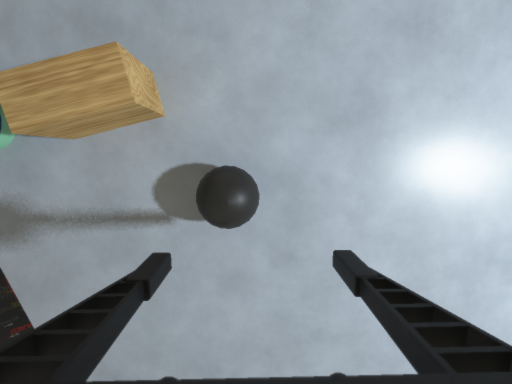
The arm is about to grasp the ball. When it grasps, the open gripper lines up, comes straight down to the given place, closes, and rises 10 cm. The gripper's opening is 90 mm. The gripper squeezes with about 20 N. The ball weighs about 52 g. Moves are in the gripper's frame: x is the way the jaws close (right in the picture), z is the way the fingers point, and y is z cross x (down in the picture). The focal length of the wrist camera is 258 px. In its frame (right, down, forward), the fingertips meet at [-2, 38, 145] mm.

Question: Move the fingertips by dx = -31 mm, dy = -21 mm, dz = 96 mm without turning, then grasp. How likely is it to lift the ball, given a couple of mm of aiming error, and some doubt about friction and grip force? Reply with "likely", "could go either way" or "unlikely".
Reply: likely

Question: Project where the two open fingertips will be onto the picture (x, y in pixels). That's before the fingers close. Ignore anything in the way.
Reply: [168, 197] and [266, 196]

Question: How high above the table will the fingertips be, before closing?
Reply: 17 mm

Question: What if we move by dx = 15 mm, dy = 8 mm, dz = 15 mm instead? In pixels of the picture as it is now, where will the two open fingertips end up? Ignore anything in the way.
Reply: [204, 263] and [348, 260]

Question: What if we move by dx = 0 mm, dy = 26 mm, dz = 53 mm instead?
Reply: [194, 265] and [310, 263]
